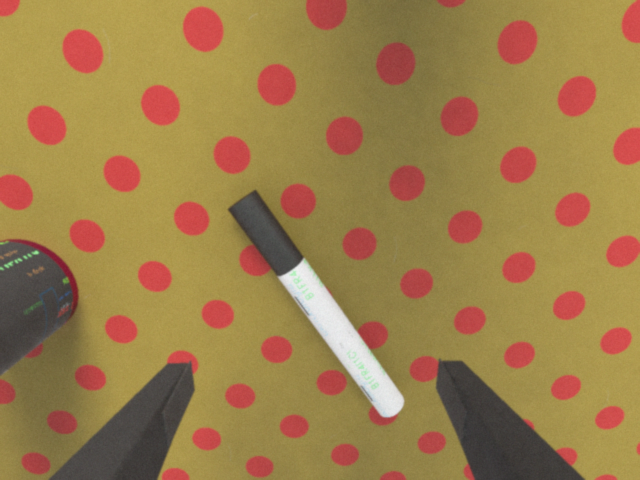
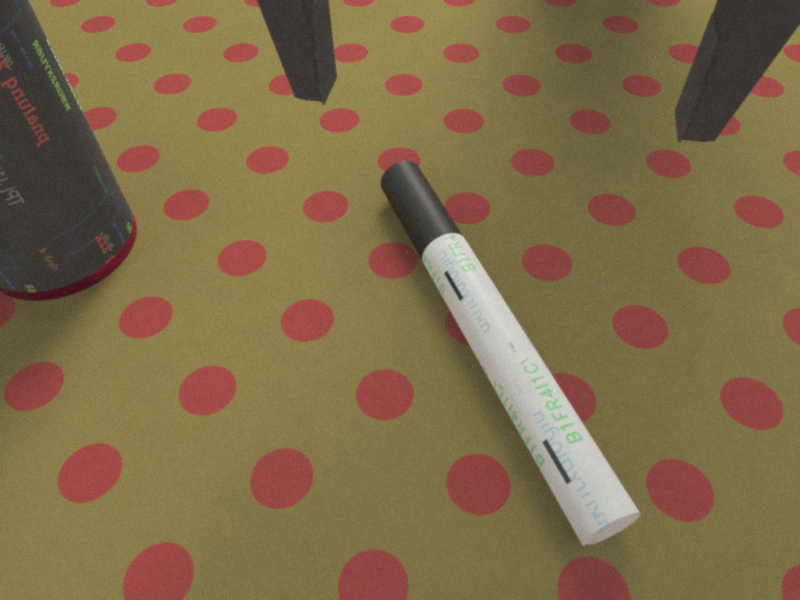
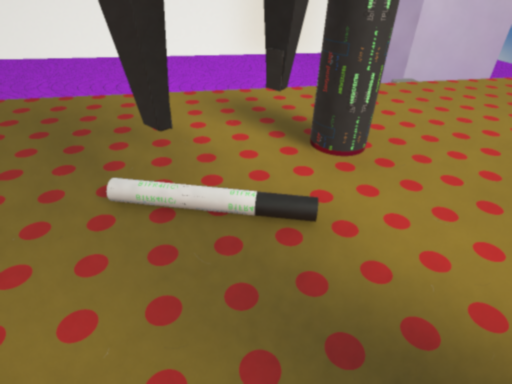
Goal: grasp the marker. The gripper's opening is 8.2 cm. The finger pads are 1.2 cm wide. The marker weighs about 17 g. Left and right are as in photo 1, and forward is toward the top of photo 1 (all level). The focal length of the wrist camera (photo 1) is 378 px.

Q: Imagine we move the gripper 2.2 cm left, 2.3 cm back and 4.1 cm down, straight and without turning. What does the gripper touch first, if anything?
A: Nothing

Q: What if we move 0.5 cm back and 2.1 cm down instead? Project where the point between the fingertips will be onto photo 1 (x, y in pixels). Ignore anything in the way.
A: (315, 352)

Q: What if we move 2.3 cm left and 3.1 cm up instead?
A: (225, 450)

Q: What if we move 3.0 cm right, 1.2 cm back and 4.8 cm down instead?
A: (378, 331)

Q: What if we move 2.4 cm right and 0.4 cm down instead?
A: (385, 365)

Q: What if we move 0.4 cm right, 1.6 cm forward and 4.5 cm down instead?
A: (324, 277)

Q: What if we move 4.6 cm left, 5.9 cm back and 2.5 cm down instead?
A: (212, 451)

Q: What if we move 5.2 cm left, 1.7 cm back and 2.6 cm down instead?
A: (190, 370)
